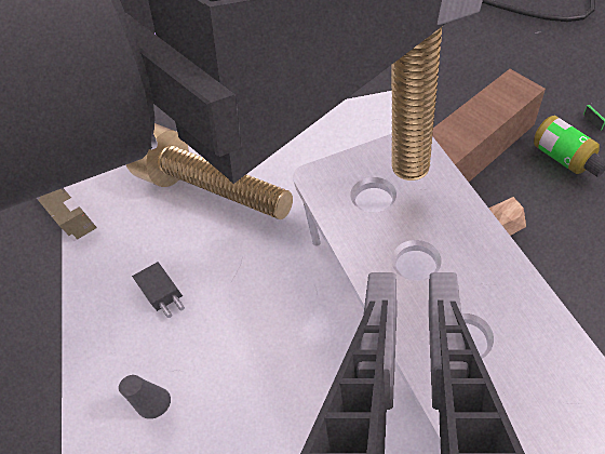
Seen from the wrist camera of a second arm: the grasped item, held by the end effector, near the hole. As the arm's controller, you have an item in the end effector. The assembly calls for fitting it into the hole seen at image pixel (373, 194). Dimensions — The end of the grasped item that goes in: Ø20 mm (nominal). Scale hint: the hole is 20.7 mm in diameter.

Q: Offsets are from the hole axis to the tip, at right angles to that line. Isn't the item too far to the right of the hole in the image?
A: Yes
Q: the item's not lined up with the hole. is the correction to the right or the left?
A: to the left
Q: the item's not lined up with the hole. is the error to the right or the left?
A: to the right
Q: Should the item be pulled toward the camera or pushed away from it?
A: pulled
